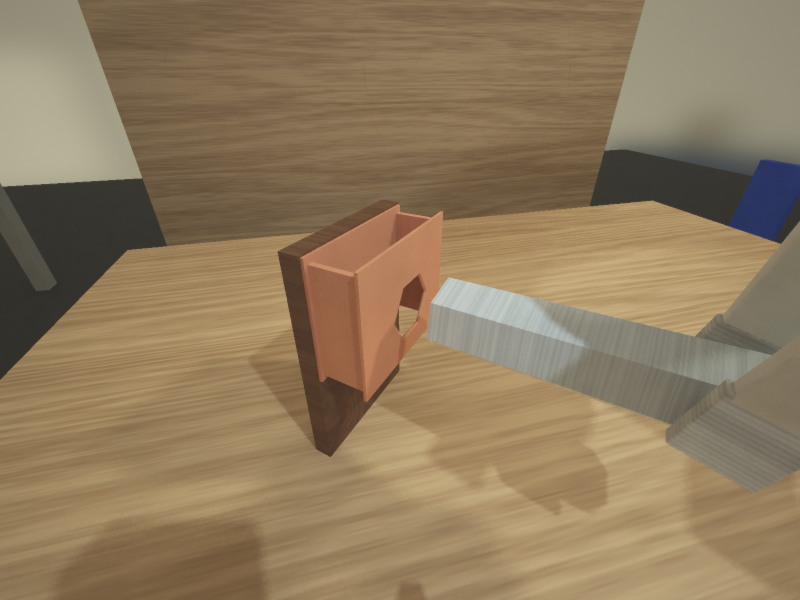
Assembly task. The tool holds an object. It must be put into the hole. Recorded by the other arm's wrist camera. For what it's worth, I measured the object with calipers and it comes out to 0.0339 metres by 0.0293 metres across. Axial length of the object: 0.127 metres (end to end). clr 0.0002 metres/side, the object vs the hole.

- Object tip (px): (444, 312)
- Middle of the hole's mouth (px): (411, 306)
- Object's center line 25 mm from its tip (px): (496, 327)
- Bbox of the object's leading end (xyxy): [427, 278, 459, 344]
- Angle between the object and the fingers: 74 deg
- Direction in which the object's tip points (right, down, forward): [-0.83, -0.24, 0.51]
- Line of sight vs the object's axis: 68 deg
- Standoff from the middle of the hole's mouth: 21.5 mm
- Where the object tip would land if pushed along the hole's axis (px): (403, 300)
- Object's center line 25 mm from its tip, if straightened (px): (497, 327)
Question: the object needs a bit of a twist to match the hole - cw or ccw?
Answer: cw
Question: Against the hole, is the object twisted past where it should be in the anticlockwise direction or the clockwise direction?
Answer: anticlockwise
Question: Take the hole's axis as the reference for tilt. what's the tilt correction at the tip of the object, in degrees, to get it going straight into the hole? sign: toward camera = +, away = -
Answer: +5°
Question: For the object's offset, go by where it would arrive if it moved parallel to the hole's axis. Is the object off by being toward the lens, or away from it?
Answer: Toward the lens, 12.6 mm.
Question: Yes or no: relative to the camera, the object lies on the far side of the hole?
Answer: No
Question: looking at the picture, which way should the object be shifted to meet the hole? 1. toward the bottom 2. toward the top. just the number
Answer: 1
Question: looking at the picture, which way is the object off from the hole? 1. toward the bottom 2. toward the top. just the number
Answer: 2
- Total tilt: 5 deg
